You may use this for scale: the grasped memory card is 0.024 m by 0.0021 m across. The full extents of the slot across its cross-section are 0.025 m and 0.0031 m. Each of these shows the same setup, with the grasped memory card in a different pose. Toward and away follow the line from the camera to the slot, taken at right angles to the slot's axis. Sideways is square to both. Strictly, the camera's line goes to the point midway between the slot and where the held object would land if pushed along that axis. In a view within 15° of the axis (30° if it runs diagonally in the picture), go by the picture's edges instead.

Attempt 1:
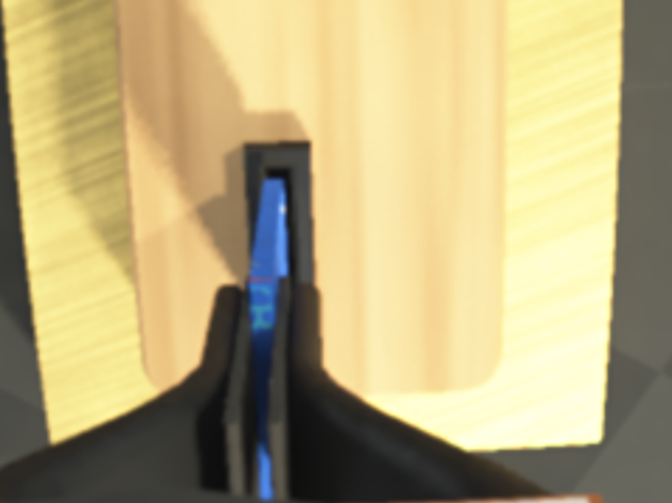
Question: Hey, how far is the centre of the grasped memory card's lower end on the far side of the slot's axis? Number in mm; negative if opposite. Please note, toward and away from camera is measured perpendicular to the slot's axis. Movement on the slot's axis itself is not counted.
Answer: -0.1
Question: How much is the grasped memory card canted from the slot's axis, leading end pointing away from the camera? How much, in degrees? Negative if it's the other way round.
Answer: 0
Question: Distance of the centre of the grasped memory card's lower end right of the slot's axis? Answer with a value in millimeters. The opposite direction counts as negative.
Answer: -0.4
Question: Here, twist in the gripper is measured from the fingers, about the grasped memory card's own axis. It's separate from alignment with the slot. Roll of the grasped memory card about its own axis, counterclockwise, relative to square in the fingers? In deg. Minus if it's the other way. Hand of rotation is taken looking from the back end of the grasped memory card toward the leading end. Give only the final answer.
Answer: 0
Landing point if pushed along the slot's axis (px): x=278, y=267
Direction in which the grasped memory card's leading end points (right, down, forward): [-0.02, -0.24, 0.97]

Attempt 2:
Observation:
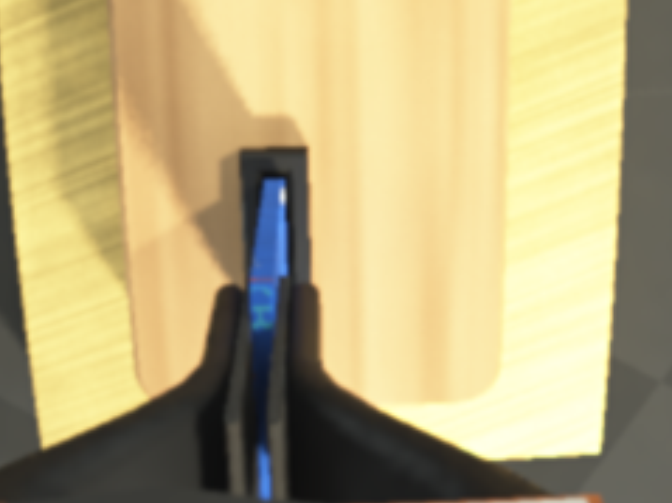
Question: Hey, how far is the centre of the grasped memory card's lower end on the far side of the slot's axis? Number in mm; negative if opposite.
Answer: 0.0
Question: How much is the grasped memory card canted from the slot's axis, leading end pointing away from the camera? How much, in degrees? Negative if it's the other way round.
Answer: 0
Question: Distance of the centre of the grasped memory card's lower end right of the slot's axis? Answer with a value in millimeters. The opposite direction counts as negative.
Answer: 0.0
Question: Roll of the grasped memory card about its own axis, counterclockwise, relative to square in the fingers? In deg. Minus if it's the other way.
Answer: 0
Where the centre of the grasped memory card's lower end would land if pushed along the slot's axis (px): x=277, y=275
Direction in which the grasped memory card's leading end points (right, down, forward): [-0.02, -0.24, 0.97]

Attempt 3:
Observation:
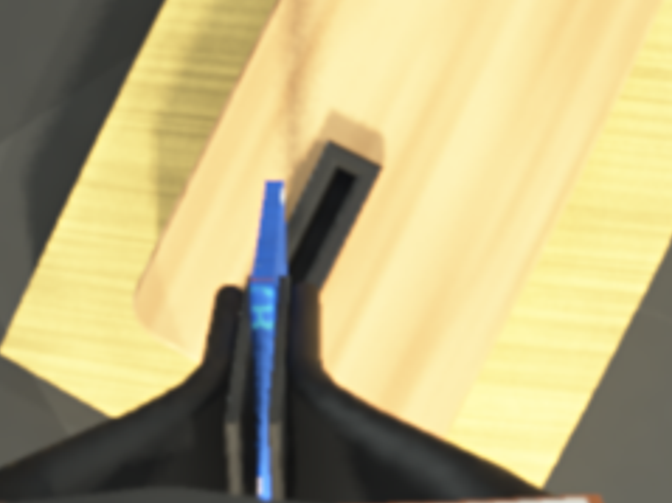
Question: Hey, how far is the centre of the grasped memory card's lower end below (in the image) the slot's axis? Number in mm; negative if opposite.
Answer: 1.2
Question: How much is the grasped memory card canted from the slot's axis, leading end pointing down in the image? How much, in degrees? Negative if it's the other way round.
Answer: -16
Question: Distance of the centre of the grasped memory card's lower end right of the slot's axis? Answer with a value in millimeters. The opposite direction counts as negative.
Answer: -1.5
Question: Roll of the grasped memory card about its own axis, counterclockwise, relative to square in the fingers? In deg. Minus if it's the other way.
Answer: 0
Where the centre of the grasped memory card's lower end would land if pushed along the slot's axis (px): x=291, y=266
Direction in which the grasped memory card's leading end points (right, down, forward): [-0.02, -0.24, 0.97]

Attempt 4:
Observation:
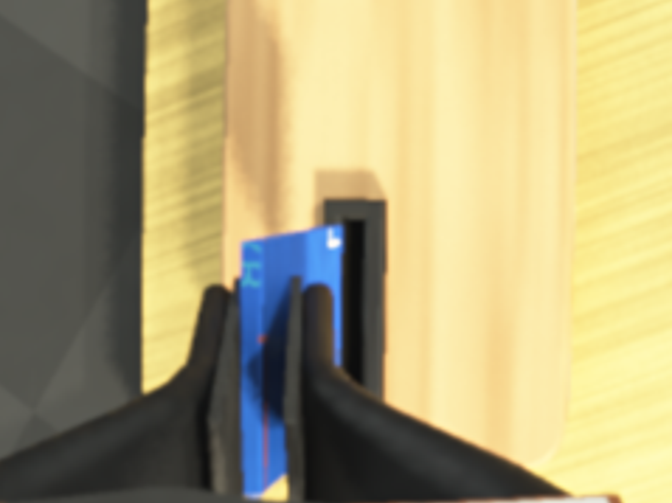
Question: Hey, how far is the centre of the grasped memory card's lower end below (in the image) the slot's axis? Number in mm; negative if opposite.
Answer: -0.1
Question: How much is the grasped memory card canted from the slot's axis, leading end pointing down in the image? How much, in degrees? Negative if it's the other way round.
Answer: 0
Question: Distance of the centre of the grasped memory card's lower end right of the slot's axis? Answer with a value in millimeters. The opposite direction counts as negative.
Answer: 0.2
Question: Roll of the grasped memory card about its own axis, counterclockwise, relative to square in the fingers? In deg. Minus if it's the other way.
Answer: -2
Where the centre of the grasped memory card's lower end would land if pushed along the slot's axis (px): x=352, y=315
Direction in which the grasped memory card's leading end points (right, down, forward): [0.23, 0.04, 0.97]

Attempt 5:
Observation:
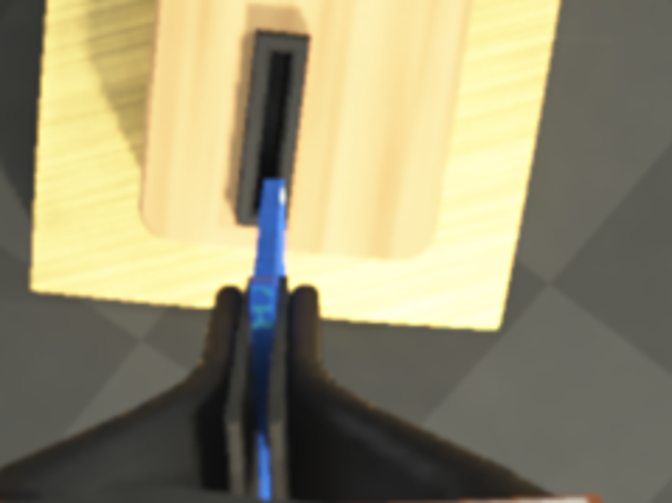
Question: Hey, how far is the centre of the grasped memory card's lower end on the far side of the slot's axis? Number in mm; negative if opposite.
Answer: 5.8
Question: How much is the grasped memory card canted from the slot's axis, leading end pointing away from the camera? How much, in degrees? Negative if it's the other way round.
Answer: 3
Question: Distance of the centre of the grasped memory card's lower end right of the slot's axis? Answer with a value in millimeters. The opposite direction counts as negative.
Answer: -1.6
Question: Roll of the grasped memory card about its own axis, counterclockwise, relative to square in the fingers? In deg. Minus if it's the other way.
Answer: 0
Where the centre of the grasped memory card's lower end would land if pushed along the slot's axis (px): x=266, y=173
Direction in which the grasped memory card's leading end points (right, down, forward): [-0.02, -0.24, 0.97]

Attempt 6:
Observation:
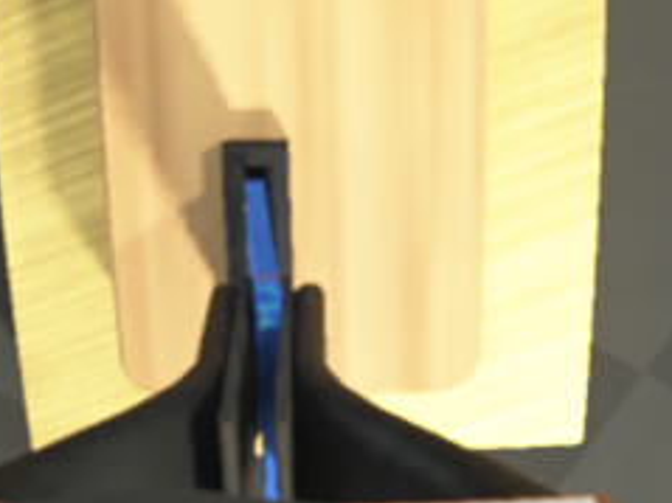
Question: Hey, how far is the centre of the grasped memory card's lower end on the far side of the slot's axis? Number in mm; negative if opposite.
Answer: 0.4
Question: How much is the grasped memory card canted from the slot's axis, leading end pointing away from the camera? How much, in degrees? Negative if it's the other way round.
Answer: 1
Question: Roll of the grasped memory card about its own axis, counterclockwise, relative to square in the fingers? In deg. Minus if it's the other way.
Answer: 0
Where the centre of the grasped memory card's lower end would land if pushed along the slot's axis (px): x=258, y=269
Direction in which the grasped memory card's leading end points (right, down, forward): [-0.11, -0.24, 0.97]

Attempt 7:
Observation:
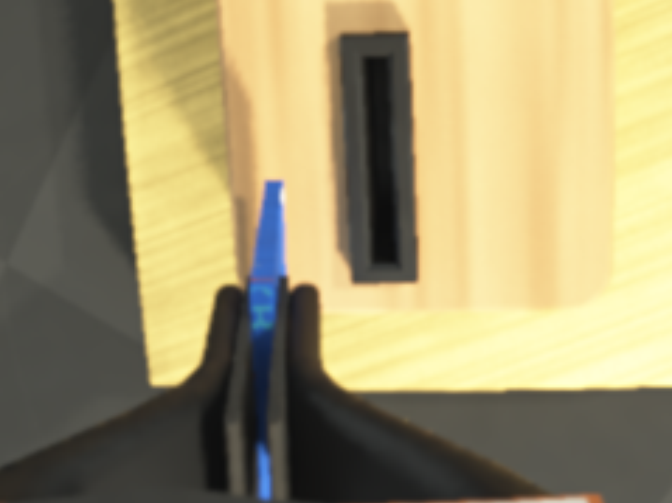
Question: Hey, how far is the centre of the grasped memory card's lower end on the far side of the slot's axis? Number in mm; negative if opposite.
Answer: 17.0
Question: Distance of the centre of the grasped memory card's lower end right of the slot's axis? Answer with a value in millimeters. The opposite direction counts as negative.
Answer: -5.2
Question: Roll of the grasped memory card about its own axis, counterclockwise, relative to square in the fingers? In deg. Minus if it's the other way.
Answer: 0
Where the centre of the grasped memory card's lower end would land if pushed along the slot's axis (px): x=281, y=269
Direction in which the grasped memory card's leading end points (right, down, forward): [-0.02, -0.24, 0.97]

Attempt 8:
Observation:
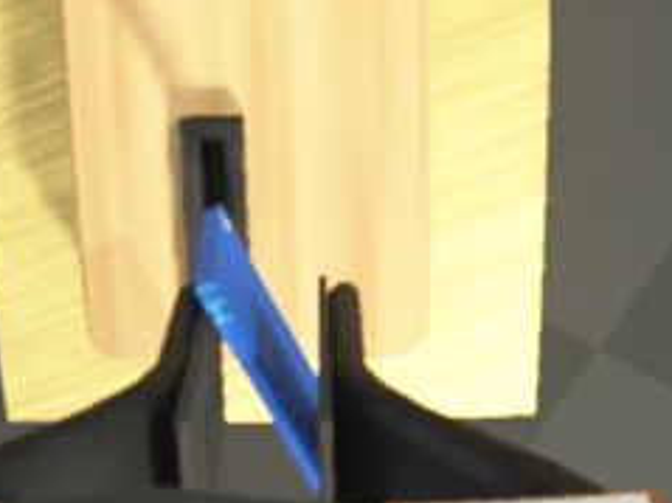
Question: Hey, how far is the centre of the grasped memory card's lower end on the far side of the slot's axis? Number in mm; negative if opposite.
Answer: 2.1
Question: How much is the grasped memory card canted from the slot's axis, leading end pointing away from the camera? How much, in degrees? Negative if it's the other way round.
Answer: 7
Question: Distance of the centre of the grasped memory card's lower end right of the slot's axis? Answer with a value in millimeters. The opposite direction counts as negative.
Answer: 6.8
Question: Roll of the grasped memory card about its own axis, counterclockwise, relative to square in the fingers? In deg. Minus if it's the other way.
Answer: 27
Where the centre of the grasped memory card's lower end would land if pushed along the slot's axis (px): x=265, y=260
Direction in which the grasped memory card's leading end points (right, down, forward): [-0.08, -0.13, 0.99]
